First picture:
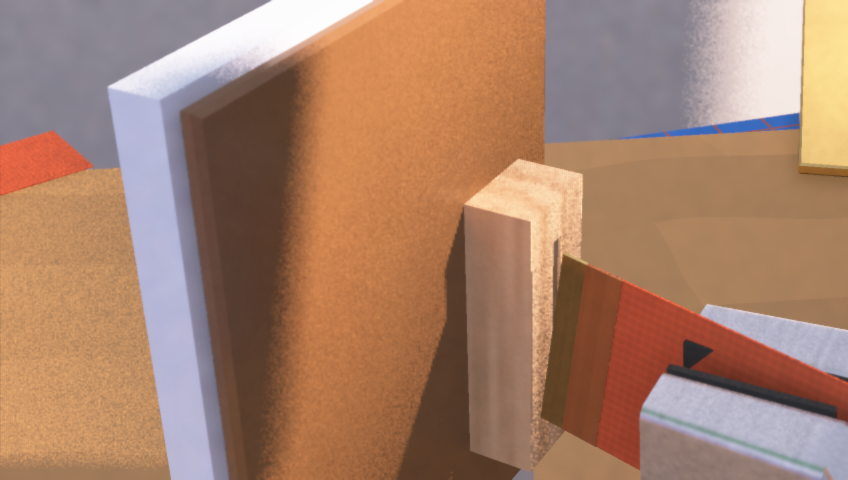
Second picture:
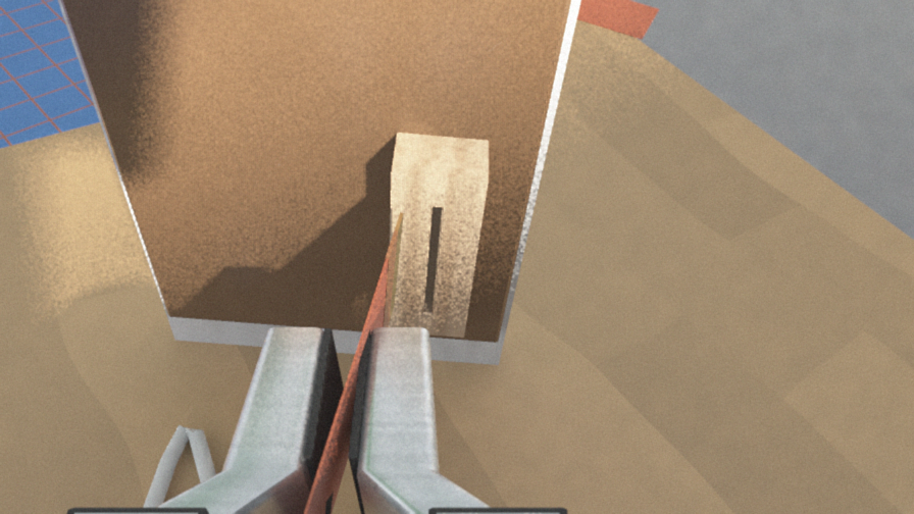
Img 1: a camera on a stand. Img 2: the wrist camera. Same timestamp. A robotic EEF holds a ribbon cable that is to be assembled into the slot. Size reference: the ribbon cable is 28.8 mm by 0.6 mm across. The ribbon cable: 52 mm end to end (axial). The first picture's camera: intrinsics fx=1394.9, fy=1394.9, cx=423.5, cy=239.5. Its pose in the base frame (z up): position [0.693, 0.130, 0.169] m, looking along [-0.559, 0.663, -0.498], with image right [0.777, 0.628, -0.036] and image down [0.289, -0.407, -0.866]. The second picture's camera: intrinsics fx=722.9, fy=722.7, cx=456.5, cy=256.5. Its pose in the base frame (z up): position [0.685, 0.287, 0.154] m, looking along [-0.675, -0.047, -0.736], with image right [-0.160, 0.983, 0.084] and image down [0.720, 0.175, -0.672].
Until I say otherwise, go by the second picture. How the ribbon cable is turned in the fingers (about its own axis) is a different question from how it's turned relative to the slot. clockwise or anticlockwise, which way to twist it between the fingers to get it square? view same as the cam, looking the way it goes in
anticlockwise
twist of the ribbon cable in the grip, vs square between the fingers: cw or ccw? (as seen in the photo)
cw
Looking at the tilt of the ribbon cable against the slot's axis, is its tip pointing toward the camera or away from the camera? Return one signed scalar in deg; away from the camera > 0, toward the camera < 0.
-5
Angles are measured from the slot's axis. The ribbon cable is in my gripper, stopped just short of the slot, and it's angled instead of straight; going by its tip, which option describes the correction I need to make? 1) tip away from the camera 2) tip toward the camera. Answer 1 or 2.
1
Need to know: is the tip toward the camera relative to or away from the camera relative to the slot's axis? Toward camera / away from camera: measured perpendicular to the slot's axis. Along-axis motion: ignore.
Toward
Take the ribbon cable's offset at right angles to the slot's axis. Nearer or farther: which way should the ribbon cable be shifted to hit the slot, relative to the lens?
Farther
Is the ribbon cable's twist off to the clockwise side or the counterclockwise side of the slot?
clockwise
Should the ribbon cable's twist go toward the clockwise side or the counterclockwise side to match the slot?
counterclockwise
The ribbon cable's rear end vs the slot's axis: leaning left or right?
Left
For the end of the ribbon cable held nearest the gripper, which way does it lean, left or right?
left
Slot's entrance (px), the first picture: [556, 326]
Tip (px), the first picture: [552, 337]
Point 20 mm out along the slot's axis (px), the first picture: [680, 363]
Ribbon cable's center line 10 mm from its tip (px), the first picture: [609, 366]
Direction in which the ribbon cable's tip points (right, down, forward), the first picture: [-0.76, -0.37, 0.53]
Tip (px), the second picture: [396, 263]
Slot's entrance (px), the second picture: [432, 265]
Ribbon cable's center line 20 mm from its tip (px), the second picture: [368, 356]
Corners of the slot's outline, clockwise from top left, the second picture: [432, 207], [442, 208], [432, 313], [423, 313]
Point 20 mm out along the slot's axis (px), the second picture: [425, 352]
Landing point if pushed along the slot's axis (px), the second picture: [398, 252]
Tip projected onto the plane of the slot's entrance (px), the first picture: [536, 332]
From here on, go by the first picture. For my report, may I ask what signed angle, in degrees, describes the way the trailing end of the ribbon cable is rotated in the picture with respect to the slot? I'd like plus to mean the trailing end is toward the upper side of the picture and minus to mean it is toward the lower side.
-9°
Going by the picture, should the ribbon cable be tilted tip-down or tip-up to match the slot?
tip-down
